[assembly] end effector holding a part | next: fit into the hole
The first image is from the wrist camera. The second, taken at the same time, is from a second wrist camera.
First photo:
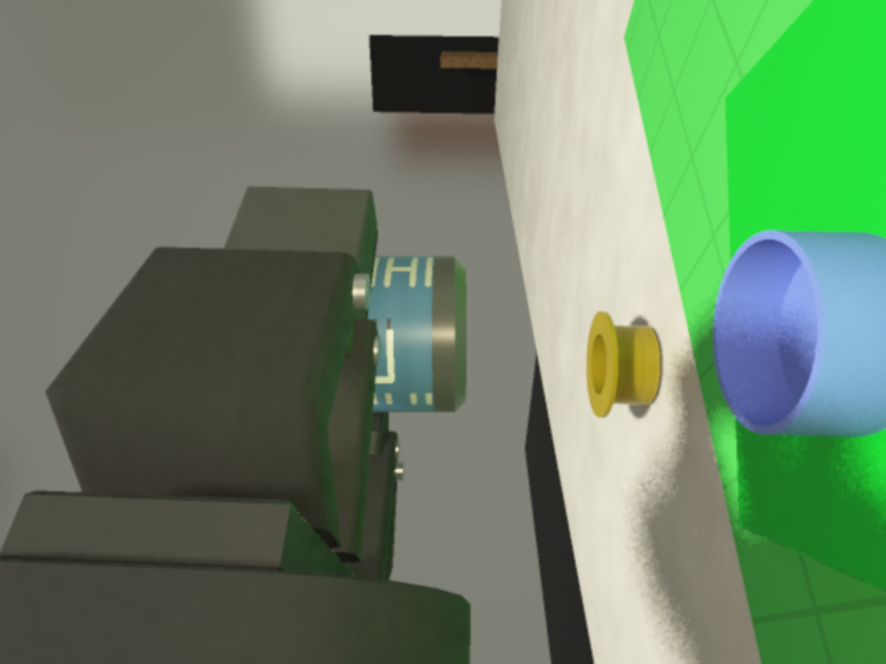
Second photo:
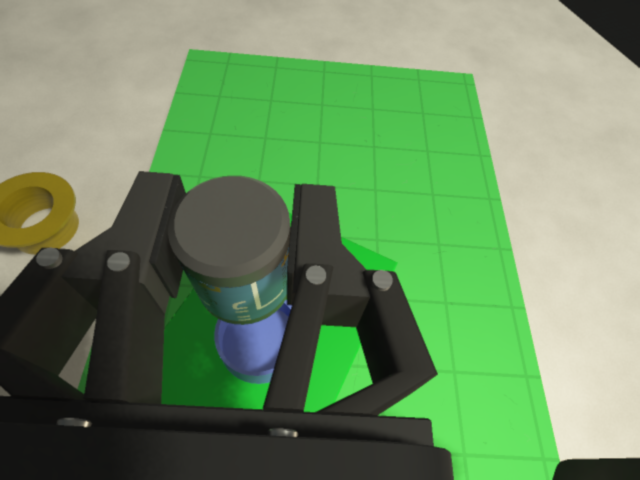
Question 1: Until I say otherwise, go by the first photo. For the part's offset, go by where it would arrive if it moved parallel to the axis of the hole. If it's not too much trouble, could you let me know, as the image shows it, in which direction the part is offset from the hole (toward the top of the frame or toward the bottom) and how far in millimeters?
Toward the bottom of the frame, 2 mm

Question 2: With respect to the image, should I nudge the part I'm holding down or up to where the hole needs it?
up

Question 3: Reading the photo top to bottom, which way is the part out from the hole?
Toward the bottom
